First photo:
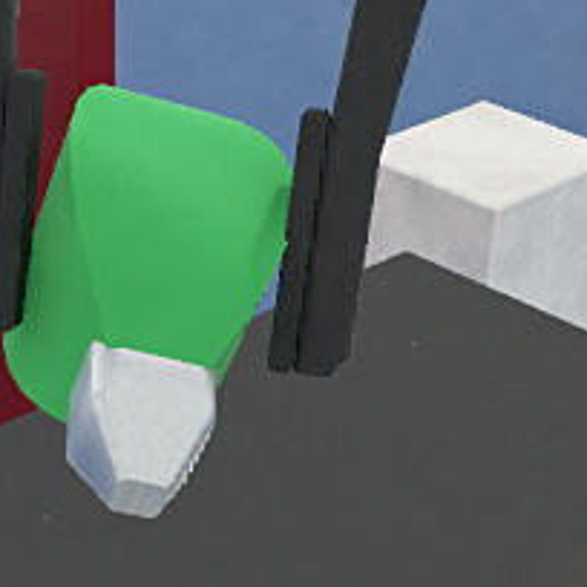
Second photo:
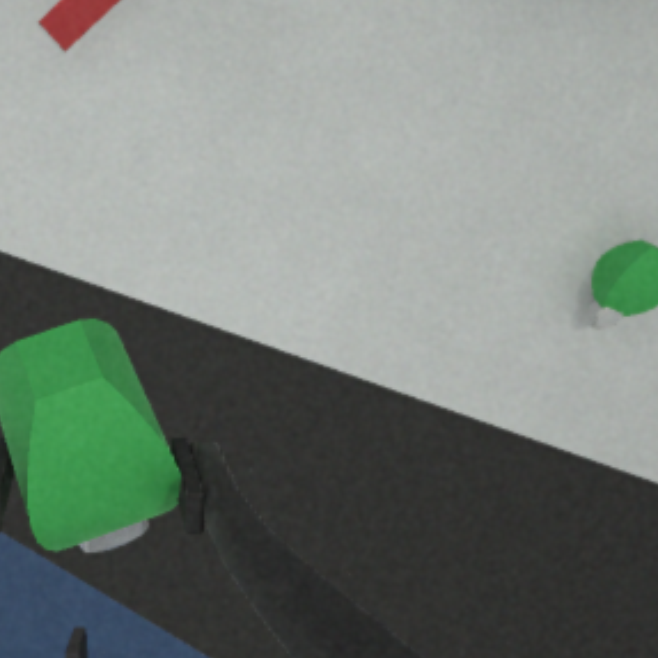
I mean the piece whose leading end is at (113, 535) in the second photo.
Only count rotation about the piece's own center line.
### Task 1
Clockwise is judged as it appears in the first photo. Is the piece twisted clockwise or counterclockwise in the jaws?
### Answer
Clockwise

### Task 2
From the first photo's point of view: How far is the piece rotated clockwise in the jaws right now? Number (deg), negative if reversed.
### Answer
17

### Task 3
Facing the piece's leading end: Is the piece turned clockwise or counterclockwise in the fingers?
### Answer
Clockwise
